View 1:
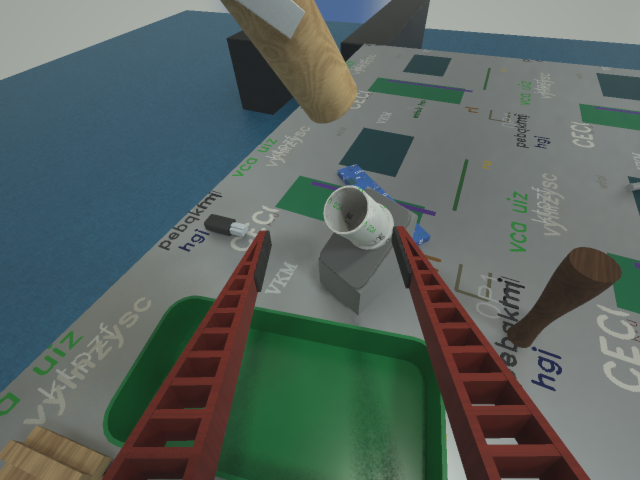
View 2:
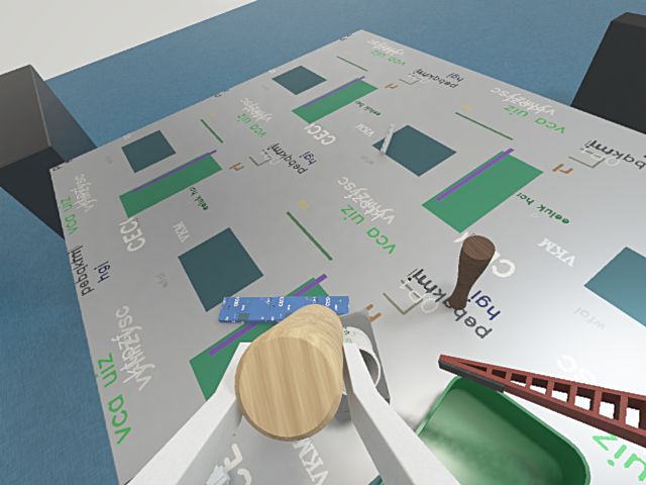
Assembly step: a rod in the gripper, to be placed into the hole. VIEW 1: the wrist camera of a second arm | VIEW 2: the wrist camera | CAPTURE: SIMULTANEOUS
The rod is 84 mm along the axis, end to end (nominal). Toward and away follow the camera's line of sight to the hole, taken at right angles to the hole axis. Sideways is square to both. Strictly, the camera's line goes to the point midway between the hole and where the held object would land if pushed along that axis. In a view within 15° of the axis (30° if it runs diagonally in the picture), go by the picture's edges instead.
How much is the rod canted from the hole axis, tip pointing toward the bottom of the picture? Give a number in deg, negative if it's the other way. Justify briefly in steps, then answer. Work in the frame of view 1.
Tip at (332, 102)
30 mm back along its center line: (303, 55)
If it were straight, that would be at (302, 62)
The difference has a component of 6.5 px toward the top of the picture
At about 2.43 px/mm, that's 6.5 / 2.43 = 2.7 mm
Its back end leans asin(2.7 / 30) = 5° that way, so its tip points toward the bottom of the picture
So: 5
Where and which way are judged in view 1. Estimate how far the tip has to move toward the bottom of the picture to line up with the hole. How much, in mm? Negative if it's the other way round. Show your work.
Tip at (332, 102), hole at (345, 209)
Gap along the axis ≈ 45.4 mm
Pushed straight in, it lands at (364, 143)
Its miss has a component of 60.2 px toward the top of the picture
Scale that way ≈ 1.6 px/mm
Offset = 60.2 / 1.6 = 37.6 mm
So: 37.6
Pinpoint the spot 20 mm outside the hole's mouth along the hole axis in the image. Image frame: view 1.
(331, 199)
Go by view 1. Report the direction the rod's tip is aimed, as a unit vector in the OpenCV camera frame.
[0.46, 0.32, 0.83]
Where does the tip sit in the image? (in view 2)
(315, 332)
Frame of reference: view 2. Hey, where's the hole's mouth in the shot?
(355, 371)
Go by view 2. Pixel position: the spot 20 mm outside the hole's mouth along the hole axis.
(359, 384)
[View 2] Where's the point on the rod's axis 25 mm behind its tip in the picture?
(310, 341)
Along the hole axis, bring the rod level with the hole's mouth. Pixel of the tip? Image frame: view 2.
(315, 314)
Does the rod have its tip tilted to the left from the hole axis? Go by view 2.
no
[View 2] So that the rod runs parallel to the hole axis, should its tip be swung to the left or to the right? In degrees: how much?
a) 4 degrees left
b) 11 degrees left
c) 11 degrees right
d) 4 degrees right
a
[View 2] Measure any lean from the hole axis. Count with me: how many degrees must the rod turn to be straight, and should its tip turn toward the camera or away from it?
6 degrees, toward the camera.
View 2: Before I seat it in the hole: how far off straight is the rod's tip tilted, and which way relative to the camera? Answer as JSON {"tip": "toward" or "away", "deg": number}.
{"tip": "away", "deg": 6}
